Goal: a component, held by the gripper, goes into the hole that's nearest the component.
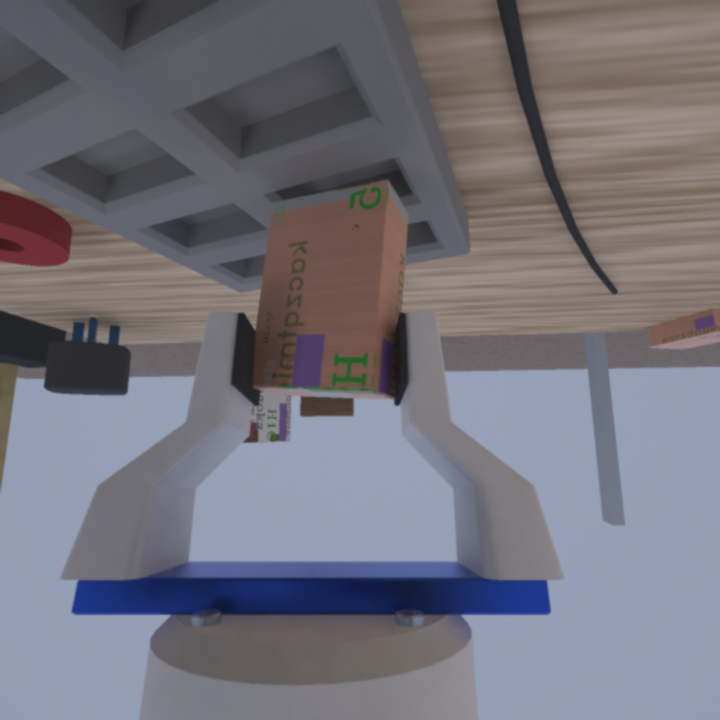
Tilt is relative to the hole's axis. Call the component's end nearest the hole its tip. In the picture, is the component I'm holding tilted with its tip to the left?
No
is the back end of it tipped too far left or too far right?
left
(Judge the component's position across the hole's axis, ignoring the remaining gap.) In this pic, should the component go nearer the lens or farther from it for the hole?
Farther
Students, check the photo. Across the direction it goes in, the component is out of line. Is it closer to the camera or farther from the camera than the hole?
Closer
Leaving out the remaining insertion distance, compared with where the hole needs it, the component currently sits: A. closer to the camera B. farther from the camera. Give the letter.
A
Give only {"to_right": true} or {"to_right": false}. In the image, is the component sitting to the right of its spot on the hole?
{"to_right": false}
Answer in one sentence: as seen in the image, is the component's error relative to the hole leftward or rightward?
Its error is leftward.
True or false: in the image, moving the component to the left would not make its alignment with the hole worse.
False
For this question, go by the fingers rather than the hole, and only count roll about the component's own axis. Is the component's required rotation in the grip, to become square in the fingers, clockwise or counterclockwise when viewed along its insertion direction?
Clockwise
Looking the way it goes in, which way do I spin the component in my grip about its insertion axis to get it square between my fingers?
Clockwise
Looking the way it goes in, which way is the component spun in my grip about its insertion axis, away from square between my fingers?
Counterclockwise
